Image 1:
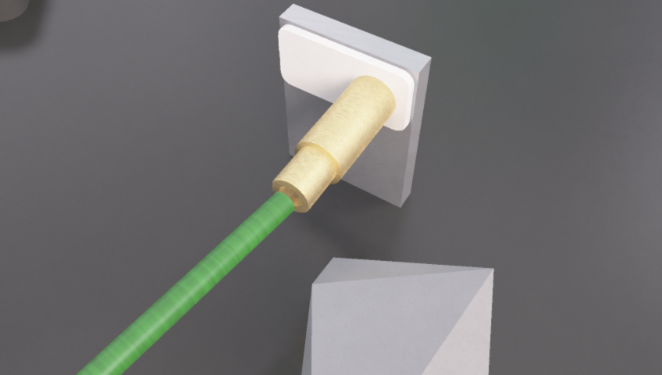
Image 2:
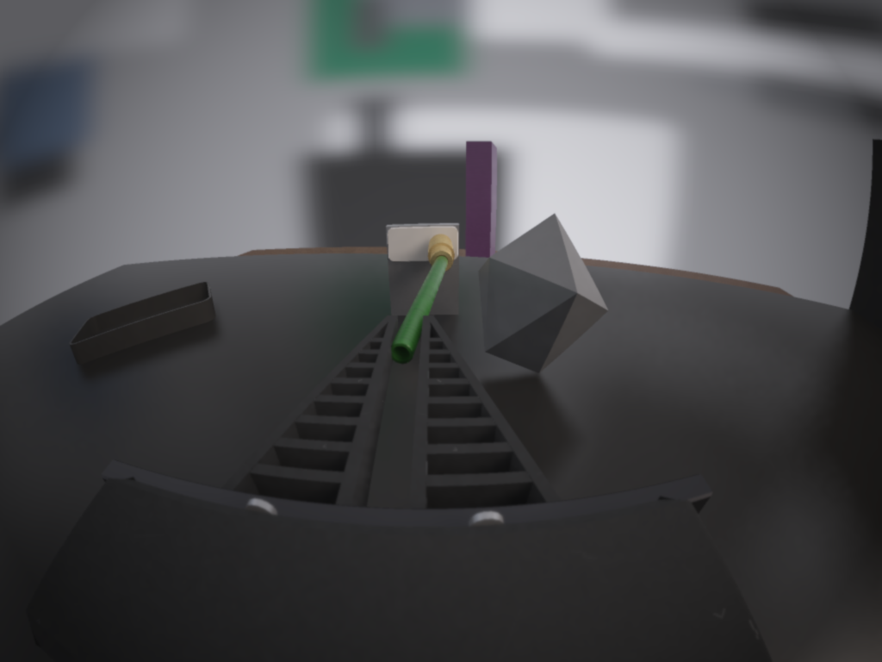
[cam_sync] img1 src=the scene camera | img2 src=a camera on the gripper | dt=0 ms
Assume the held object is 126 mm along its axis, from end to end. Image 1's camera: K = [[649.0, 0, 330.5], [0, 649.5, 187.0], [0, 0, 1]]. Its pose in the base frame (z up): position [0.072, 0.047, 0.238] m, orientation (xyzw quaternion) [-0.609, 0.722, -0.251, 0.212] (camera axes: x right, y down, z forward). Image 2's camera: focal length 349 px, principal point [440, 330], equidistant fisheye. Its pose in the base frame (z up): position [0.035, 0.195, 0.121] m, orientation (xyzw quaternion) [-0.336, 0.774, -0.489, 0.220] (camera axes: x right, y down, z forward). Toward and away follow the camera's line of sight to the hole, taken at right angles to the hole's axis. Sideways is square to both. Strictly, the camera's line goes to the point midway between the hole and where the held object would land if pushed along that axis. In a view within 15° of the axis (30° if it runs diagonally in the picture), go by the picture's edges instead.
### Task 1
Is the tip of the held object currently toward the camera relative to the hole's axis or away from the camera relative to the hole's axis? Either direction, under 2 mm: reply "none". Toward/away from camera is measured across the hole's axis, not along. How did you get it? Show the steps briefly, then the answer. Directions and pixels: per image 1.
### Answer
Image 1: tip at [285, 201], hole at [290, 196]
Image 2: tip at [441, 262], hole at [441, 261]
Let g be the gap along the axis, d the offset away from image 1's camera, and s the offset to the right in image 1
s ≈ -0.2 mm
In image 1 it looks 2.4 mm out along the axis: 0.88 g + 0.48 d = 2.4
In image 2 it looks 0.4 mm out along the axis: 0.24 g + 0.85 d + 0.48 s = 0.4
Solving: g = 2.8 mm, d = -0.2 mm
So: none

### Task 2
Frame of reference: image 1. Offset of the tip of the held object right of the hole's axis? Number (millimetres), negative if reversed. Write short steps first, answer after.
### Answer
Tip at [285, 201], hole at [290, 196]
Gap along the axis ≈ 2.8 mm
Pushed straight in, it lands at [289, 195]
Its miss has a component of 0.6 px left
Scale that way ≈ 2.96 px/mm
Offset = 0.6 / 2.96 = 0.2 mm
So: -0.2

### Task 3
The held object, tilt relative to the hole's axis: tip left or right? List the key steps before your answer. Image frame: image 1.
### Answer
Tip at [285, 201]
50 mm back along its center line: [173, 305]
If it were straight, that would be at [189, 316]
The difference has a component of 19.2 px left
At about 3.37 px/mm, that's 19.2 / 3.37 = 5.7 mm
Its rear end leans asin(5.7 / 50) = 7° that way, so its tip points right
So: right

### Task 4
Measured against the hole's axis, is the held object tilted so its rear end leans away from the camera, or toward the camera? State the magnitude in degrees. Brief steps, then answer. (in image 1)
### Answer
If it were straight, the held object would be seen about 62° from end-on
It's seen about 65° from end-on
Its rear end leans 65 - 62 = 3° away from the camera, so its tip points toward the camera
So: 3° away
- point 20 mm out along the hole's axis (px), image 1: [255, 238]
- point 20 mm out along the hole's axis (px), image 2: [442, 268]
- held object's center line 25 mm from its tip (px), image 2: [437, 272]
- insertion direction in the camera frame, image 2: [-0.02, -0.42, 0.91]
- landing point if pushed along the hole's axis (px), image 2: [441, 261]
